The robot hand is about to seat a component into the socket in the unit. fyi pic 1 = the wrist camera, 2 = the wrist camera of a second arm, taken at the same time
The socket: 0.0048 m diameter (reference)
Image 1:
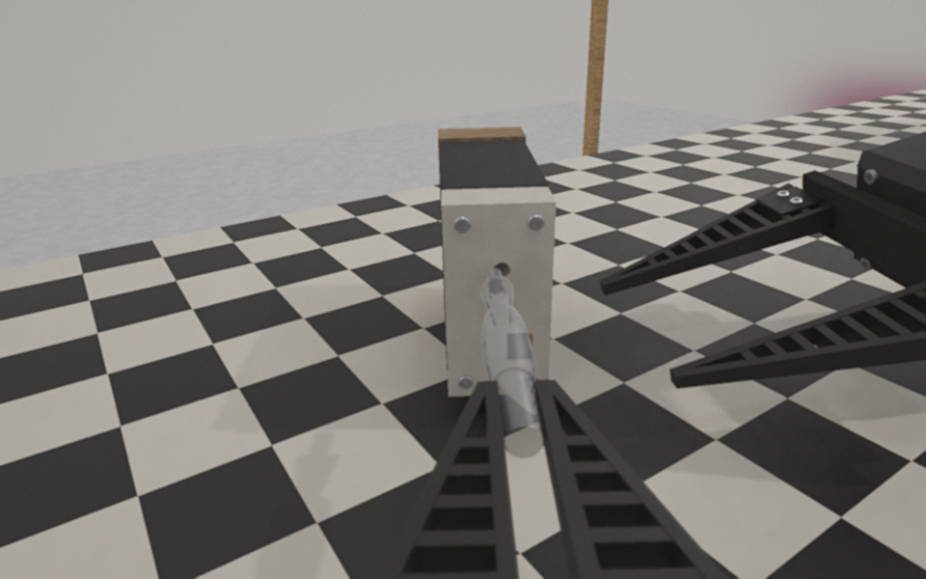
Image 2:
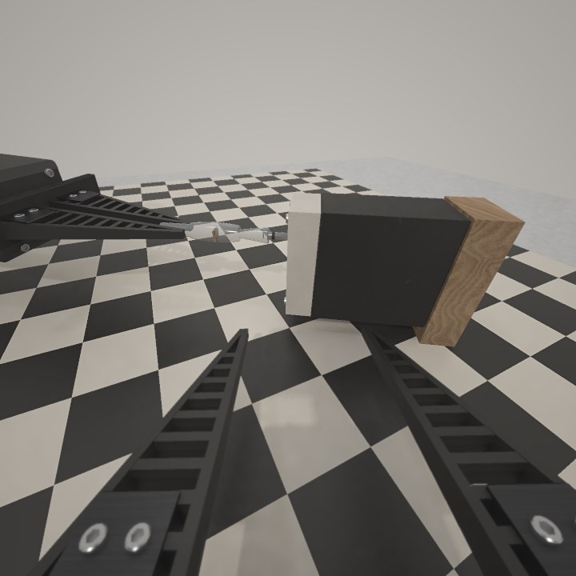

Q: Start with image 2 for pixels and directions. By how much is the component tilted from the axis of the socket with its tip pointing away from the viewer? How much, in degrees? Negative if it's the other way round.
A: 0
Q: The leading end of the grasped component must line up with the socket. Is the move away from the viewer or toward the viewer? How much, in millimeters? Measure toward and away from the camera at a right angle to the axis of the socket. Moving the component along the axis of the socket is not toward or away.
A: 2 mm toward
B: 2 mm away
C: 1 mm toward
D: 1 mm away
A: A
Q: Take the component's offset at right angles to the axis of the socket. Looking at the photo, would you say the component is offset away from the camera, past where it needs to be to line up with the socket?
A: Yes
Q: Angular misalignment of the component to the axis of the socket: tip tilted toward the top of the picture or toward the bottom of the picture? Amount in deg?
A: 0°
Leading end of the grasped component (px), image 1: (493, 274)
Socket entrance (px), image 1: (501, 270)
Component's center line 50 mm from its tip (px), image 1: (511, 371)
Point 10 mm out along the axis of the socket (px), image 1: (504, 285)
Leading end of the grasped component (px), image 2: (287, 236)
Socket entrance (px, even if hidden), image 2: (289, 237)
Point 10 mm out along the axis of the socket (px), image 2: (271, 236)
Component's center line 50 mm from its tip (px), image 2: (200, 231)
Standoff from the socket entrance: 2 mm
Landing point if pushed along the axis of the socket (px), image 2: (290, 236)
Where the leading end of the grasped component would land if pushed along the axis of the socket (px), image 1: (493, 272)
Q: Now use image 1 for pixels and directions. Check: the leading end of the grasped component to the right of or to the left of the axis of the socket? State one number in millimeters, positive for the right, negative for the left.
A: -2
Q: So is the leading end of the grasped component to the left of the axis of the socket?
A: Yes
